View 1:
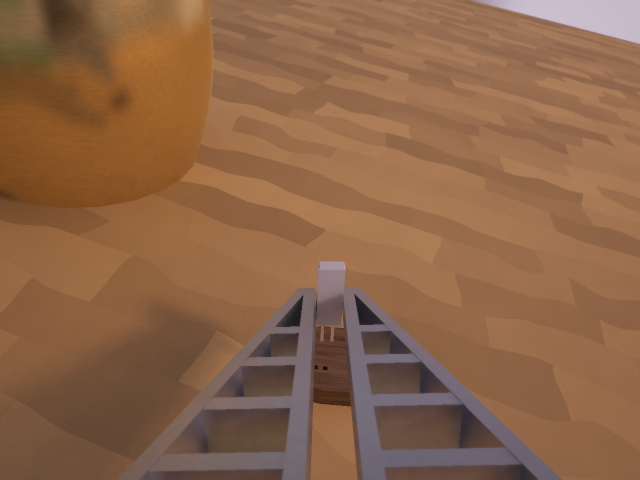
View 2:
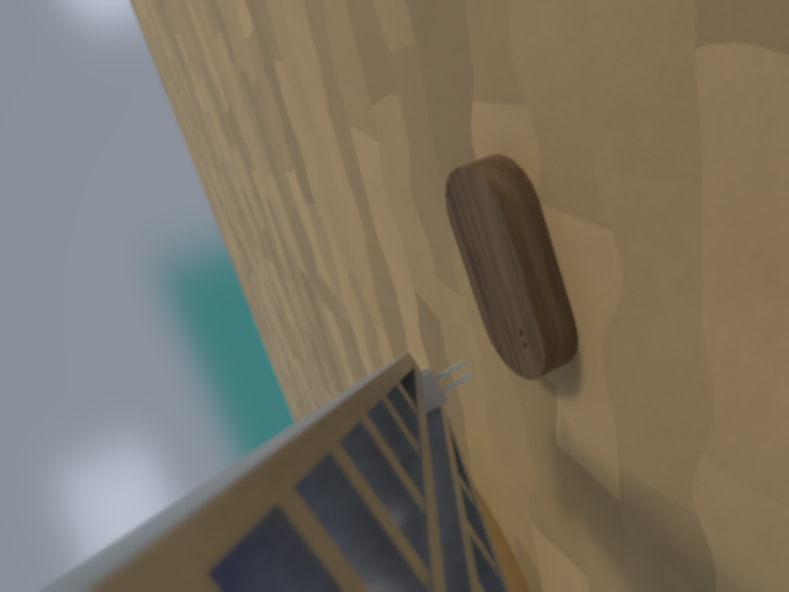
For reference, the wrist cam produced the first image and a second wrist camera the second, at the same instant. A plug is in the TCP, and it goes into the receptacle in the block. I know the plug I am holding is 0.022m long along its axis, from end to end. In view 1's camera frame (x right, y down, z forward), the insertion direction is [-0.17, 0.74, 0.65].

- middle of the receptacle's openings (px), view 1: [320, 367]
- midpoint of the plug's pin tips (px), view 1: [326, 340]
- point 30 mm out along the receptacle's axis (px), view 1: [343, 294]
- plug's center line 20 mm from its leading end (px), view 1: [331, 273]
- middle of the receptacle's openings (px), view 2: [522, 339]
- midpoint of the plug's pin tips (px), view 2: [468, 368]
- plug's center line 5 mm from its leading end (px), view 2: [443, 381]
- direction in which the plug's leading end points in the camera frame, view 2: [0.89, -0.46, 0.04]
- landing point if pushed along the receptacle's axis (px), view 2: [522, 341]
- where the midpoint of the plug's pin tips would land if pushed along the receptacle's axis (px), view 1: [318, 365]
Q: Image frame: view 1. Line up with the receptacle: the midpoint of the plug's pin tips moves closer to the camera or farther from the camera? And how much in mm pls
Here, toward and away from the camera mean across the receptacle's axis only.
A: 0 mm
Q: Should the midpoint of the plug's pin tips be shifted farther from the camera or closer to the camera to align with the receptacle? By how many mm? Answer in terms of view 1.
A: 0 mm
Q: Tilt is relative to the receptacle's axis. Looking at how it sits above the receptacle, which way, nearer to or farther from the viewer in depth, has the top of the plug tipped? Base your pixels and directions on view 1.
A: Away from the viewer
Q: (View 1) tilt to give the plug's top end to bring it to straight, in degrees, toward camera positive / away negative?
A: +12°
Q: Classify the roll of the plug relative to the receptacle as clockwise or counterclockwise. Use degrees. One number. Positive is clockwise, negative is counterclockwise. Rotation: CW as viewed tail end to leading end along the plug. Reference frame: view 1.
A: -1
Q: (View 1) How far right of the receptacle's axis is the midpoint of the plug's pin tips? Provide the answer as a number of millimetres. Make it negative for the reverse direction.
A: -1
